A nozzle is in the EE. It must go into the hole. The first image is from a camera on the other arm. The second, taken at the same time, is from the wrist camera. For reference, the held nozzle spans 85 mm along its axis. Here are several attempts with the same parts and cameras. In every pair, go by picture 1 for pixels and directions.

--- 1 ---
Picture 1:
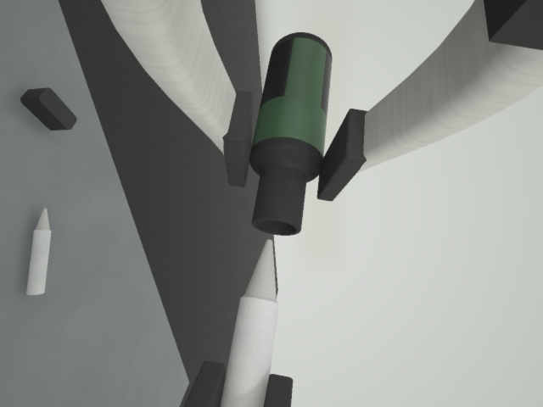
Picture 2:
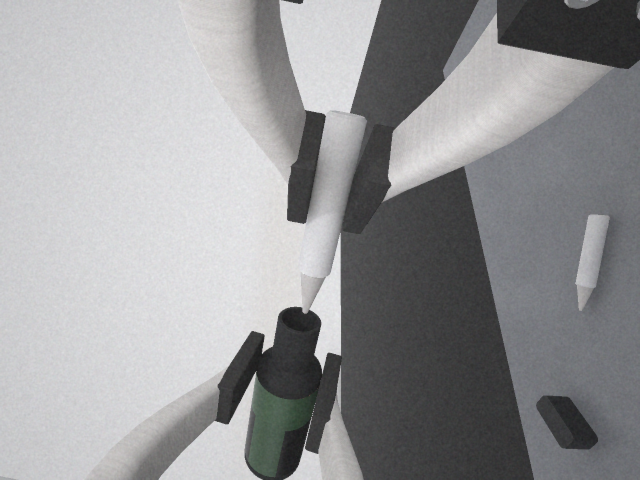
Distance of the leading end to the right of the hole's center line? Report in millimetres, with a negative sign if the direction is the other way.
-1.8
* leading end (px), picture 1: (269, 240)

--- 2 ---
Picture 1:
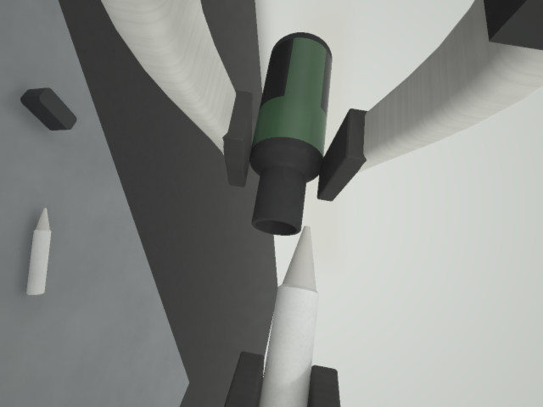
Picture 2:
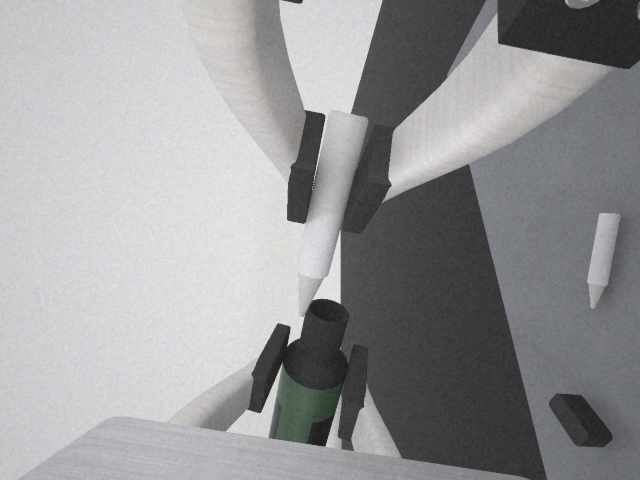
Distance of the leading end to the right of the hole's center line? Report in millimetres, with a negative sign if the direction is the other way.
11.9
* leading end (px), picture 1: (307, 227)

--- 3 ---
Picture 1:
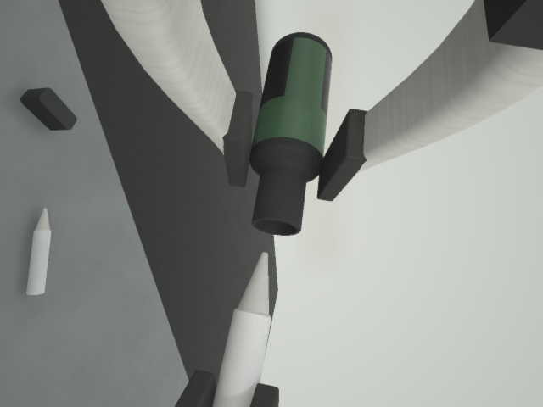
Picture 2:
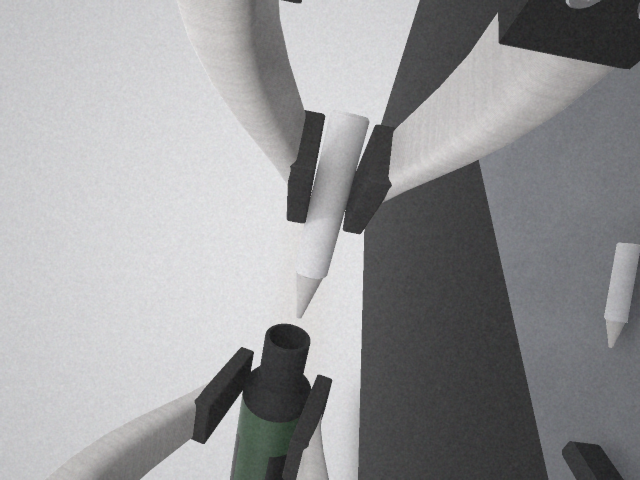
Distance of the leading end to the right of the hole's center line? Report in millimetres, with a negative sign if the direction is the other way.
-2.8
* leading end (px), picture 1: (265, 253)

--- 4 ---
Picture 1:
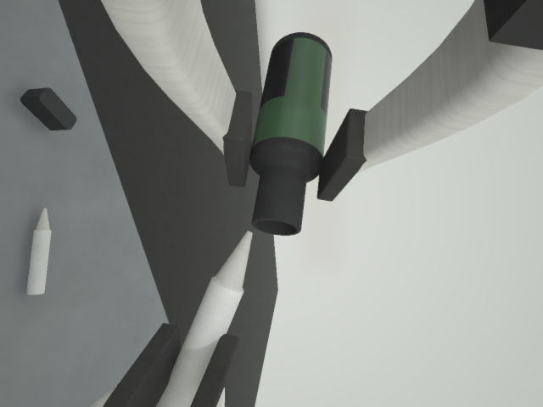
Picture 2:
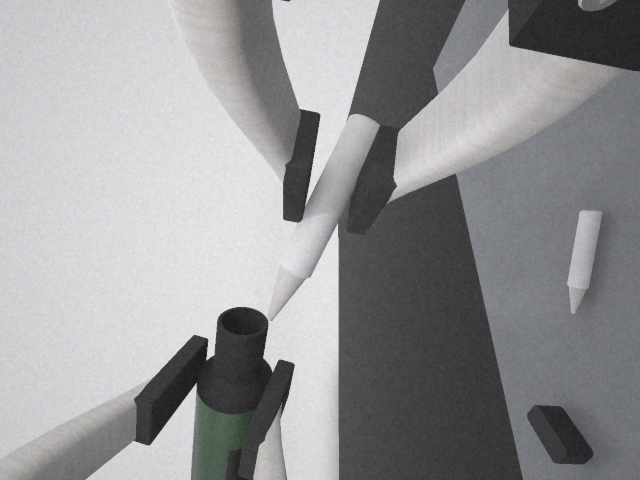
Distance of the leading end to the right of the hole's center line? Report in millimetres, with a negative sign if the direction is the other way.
-10.2
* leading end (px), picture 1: (250, 231)

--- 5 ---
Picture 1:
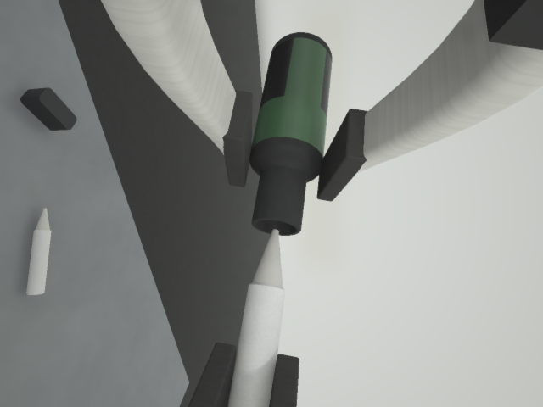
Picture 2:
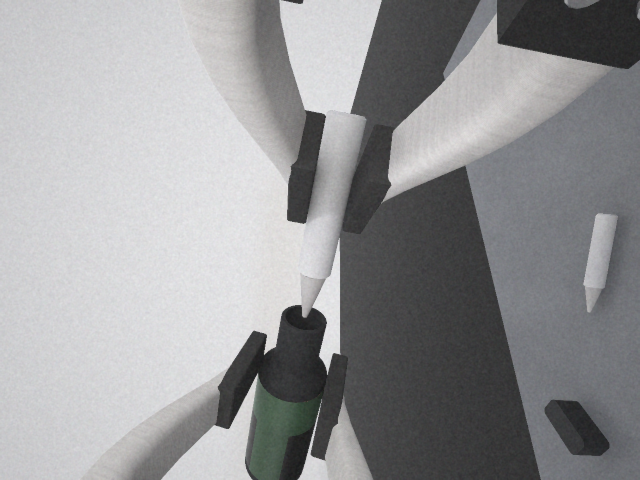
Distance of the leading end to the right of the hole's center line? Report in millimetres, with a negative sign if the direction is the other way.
0.0
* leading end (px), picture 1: (275, 230)

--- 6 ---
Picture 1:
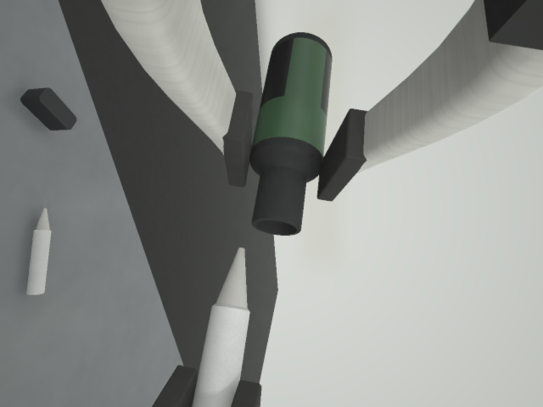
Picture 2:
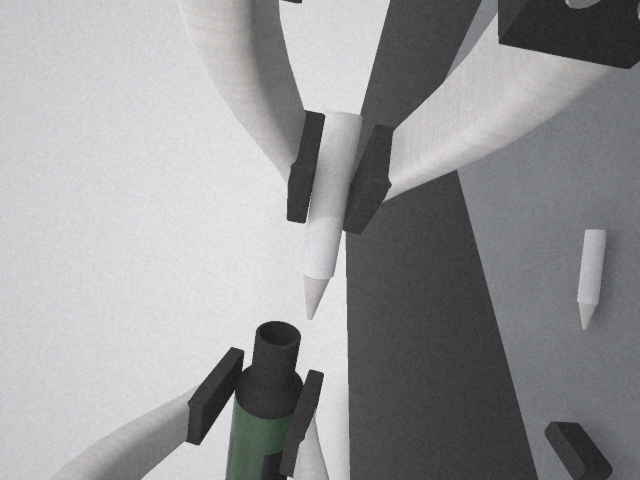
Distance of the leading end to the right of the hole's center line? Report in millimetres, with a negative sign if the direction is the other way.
-12.3
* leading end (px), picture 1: (241, 248)
